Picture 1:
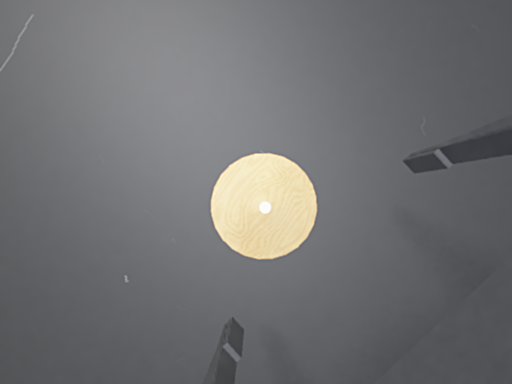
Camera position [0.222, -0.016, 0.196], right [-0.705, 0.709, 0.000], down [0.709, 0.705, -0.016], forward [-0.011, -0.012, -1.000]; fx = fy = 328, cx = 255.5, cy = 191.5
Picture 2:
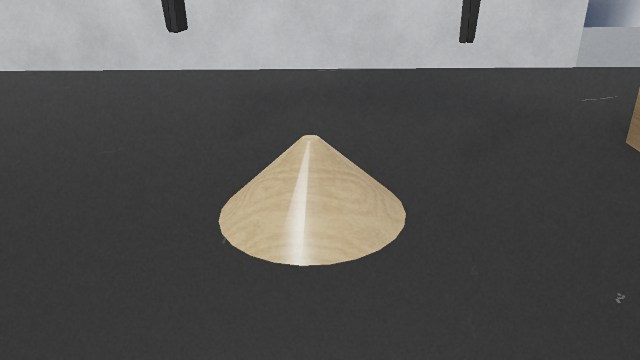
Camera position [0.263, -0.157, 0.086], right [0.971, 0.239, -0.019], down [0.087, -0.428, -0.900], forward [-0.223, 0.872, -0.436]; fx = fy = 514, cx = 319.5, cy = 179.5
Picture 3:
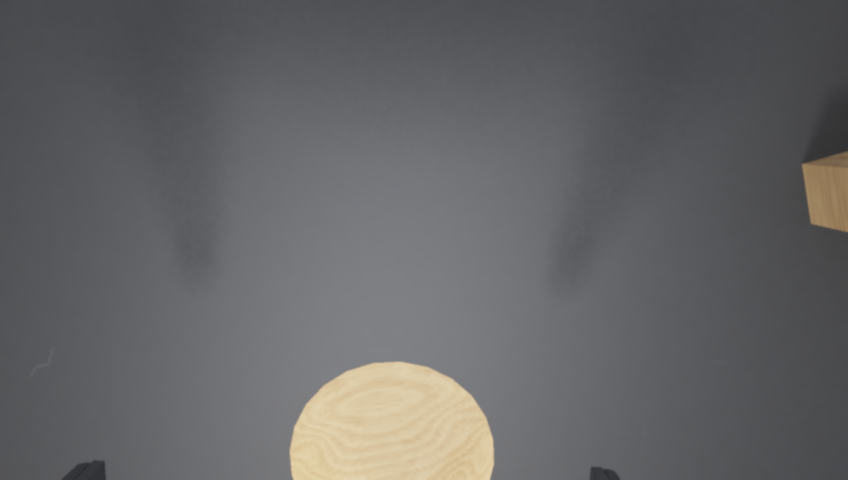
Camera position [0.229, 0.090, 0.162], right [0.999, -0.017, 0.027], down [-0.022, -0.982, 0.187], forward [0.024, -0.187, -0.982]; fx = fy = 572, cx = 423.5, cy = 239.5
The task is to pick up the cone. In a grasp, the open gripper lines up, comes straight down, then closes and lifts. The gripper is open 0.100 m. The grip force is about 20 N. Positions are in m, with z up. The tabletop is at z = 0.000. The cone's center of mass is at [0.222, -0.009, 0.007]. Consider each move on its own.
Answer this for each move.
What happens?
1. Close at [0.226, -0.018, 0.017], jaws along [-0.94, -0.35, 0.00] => It slips out of the fingers as they lift.
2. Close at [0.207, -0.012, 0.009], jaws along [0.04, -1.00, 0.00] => It slips out of the fingers as they lift.
